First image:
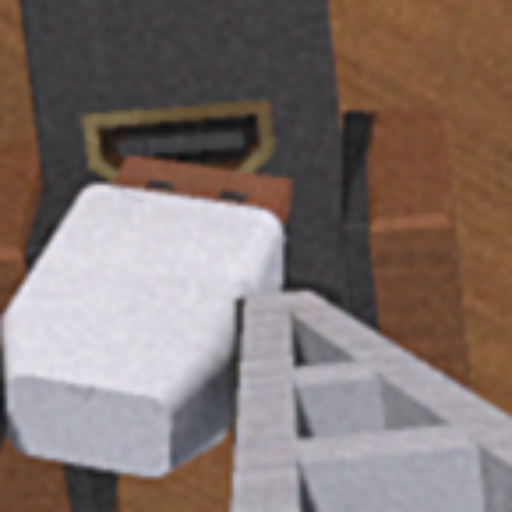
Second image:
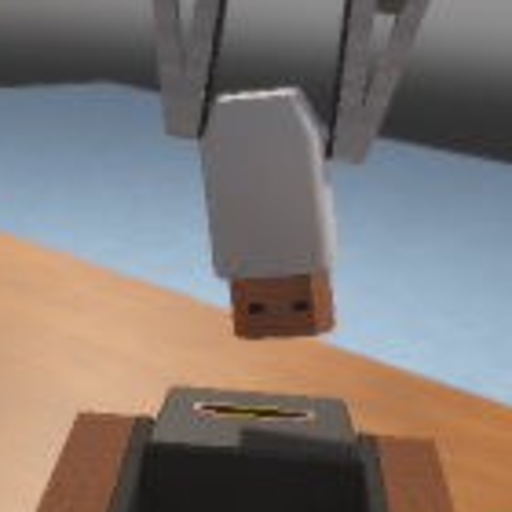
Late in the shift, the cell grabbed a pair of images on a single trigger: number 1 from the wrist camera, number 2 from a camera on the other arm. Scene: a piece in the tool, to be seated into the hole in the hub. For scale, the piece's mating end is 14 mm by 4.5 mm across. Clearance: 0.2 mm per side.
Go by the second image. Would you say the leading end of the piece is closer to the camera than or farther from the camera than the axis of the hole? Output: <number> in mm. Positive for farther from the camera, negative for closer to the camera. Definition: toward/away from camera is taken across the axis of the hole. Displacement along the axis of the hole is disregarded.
-1
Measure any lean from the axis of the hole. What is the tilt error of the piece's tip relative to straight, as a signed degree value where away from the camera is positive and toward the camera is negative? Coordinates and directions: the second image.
+9°
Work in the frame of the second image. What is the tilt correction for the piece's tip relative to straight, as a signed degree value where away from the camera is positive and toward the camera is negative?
-9°
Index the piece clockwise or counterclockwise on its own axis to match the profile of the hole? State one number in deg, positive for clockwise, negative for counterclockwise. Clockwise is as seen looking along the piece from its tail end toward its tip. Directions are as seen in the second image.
-10
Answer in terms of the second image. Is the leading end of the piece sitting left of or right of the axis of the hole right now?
Right
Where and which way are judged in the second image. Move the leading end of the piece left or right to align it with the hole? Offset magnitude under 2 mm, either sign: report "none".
Left
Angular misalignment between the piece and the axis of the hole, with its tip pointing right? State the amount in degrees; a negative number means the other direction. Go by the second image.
10
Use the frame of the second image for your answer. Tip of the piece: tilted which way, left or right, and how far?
10° to the right
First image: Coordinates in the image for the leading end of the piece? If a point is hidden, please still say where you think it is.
(209, 190)
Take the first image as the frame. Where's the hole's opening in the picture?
(179, 147)
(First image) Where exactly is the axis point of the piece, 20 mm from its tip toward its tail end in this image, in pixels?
(142, 320)
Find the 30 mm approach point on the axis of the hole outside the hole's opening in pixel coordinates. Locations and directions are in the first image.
(136, 271)
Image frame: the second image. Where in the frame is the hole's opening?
(253, 412)
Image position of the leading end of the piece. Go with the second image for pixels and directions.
(284, 333)
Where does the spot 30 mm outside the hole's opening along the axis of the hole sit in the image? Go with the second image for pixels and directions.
(268, 189)
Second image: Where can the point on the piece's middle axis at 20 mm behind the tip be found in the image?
(267, 189)
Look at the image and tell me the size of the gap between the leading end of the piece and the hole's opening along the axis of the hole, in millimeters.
11
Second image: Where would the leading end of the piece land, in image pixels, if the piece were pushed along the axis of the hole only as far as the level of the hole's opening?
(279, 415)
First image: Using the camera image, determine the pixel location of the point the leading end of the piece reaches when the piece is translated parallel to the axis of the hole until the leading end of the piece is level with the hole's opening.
(220, 150)
